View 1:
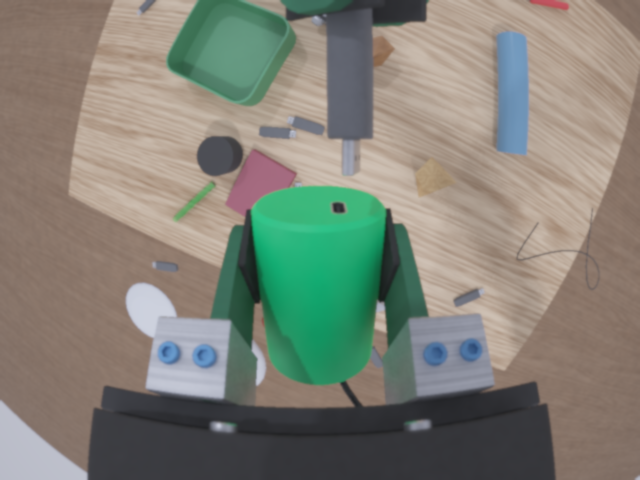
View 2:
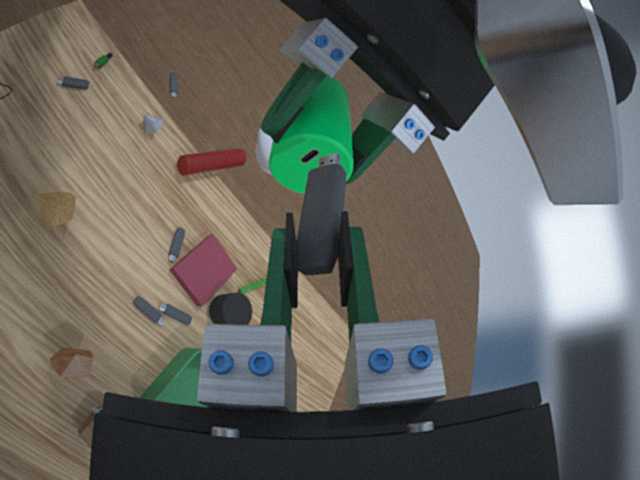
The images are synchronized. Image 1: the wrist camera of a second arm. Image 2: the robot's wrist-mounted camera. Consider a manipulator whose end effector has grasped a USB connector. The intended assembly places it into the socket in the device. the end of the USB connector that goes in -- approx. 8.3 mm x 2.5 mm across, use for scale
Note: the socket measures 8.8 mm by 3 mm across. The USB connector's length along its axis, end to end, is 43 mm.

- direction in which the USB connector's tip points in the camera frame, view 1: [0.01, 0.95, 0.31]
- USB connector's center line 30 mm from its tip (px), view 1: (350, 29)
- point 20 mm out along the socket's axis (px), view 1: (339, 127)
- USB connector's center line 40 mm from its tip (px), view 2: (315, 261)
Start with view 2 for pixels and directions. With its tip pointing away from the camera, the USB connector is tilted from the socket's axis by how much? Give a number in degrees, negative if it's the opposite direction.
-5
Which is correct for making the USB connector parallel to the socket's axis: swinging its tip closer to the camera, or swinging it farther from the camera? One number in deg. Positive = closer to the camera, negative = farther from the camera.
-5
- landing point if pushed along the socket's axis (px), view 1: (349, 227)
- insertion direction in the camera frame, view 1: [0.01, 0.91, 0.42]
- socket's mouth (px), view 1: (338, 207)
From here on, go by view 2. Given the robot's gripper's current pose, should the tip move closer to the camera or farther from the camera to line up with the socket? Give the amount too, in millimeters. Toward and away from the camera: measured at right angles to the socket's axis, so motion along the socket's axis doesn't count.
farther, 10.9 mm
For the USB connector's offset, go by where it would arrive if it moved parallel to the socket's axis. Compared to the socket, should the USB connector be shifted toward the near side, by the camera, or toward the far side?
Toward the far side, 10.9 mm.
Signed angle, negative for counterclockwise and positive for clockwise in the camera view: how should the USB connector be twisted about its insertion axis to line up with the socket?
-19°
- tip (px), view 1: (351, 174)
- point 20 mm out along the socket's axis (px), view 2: (306, 193)
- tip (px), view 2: (329, 157)
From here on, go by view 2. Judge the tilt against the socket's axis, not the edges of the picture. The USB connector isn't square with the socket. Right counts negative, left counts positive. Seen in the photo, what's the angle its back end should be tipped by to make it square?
-4°
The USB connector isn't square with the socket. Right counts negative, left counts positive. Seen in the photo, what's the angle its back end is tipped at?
4°
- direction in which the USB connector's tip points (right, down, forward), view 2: [0.11, -0.88, 0.46]
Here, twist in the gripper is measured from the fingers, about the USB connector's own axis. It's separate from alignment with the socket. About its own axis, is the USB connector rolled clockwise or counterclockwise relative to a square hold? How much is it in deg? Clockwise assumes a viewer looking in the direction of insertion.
counterclockwise, 28°
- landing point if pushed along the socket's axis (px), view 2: (329, 136)
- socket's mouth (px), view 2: (309, 156)
